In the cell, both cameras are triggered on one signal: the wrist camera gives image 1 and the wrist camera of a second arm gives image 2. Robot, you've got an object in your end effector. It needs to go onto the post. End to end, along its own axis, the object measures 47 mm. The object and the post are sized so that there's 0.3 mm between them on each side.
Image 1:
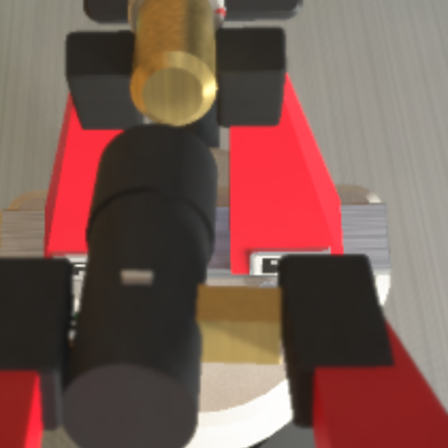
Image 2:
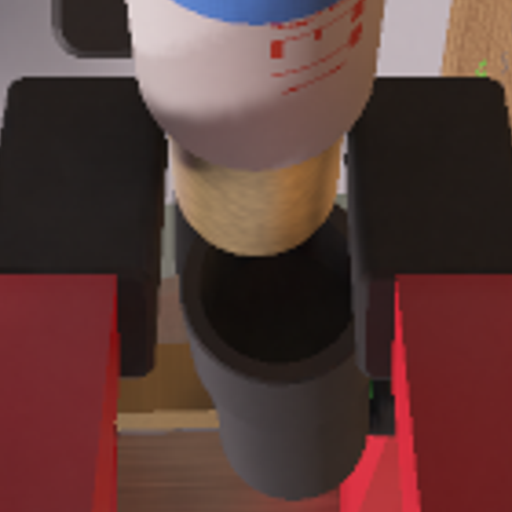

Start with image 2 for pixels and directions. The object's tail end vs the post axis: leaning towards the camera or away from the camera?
Towards

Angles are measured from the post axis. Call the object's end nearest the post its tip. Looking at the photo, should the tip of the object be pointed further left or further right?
It should be pointed further right.

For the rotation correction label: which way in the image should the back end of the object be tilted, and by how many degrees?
Left, 2°

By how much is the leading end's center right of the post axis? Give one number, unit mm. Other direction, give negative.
+2.0

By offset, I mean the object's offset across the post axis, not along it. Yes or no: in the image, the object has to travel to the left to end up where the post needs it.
Yes

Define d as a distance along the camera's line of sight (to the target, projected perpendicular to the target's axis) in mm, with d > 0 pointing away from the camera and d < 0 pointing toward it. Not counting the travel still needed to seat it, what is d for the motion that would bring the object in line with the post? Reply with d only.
3.8

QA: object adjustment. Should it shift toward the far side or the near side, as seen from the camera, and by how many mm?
Far side, 3.8 mm
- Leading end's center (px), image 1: (157, 172)
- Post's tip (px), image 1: (172, 94)
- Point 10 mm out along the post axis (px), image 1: (171, 128)
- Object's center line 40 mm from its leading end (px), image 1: (133, 373)
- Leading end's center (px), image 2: (279, 282)
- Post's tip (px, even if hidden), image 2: (256, 180)
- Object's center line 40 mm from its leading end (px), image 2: (292, 405)
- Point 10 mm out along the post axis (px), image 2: (256, 218)
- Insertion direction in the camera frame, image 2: [0.00, -0.48, -0.88]
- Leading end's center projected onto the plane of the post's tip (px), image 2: (281, 229)
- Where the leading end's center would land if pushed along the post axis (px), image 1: (160, 117)

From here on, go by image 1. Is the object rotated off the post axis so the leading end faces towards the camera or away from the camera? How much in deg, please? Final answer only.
Towards, 2°
